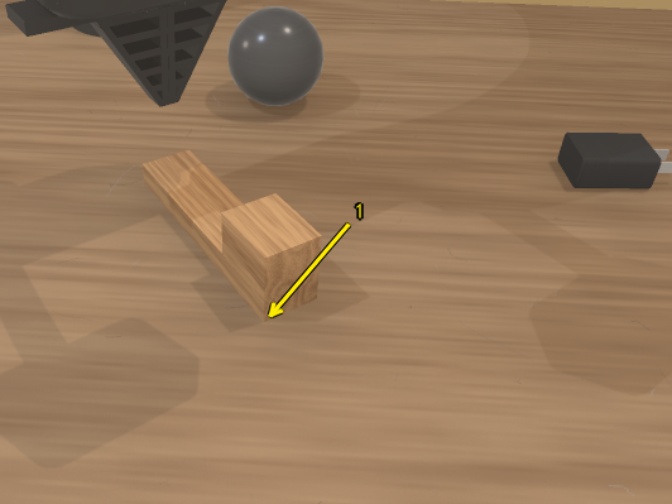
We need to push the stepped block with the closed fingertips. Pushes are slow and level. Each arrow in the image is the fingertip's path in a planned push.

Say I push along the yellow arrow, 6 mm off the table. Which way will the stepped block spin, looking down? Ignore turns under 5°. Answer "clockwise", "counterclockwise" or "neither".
clockwise
